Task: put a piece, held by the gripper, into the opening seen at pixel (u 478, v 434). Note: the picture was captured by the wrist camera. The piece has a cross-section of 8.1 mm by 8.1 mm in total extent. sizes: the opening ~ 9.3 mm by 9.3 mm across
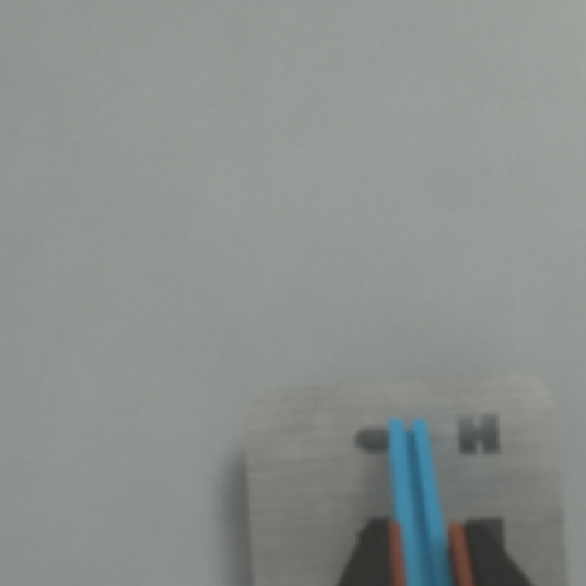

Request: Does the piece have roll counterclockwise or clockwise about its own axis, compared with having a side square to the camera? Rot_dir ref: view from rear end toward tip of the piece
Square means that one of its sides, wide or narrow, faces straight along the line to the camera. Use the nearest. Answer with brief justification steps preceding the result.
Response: Across its tip, its midline runs from [391, 433] to [422, 433]
Square to the camera, that would run from [391, 434] to [422, 431]
So it's rolled about 7° clockwise
Answer: Clockwise
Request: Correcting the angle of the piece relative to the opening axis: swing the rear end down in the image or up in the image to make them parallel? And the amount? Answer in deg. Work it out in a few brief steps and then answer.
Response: Tip at [406, 433]
30 mm back along its center line: [416, 509]
If it were straight, that would be at [395, 446]
The difference has a component of 65.2 px down in the image
At about 5.17 px/mm, that's 65.2 / 5.17 = 12.6 mm
Its rear end leans asin(12.6 / 30) = 25° that way, so its tip points up in the image
Answer: 25° up
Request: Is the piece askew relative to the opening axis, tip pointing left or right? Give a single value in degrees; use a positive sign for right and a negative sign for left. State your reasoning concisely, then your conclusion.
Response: Tip at [406, 433]
30 mm back along its center line: [416, 509]
If it were straight, that would be at [395, 446]
The difference has a component of 19.5 px right
At about 5.15 px/mm, that's 19.5 / 5.15 = 3.8 mm
Its rear end leans asin(3.8 / 30) = 7° that way, so its tip points left
Answer: -7
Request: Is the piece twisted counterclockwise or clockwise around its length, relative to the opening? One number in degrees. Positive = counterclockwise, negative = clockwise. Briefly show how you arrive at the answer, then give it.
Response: Across its tip, its midline runs from [391, 433] to [422, 433]
Matched to the opening, that would run from [391, 434] to [422, 431]
So it's rolled about 6° clockwise
Answer: -6
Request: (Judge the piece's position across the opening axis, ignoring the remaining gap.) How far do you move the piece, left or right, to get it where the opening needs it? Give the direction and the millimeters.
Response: 16.2 mm right
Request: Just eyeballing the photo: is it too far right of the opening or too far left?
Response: It's too far left.
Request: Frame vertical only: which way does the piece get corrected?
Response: Toward the bottom
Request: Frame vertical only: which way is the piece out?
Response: Toward the top
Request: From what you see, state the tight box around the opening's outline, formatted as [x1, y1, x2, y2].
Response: [457, 414, 499, 455]
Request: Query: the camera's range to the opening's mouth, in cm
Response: 19.4 cm
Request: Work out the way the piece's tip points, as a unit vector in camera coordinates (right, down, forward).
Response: [0.00, -0.40, 0.91]
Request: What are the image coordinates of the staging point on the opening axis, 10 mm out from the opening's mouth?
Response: [478, 438]
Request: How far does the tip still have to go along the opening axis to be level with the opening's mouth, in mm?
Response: Hard to tell from nearly end-on: roughly 2 to 23 mm. A side view would settle it.
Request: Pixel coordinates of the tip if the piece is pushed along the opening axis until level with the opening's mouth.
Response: [409, 430]
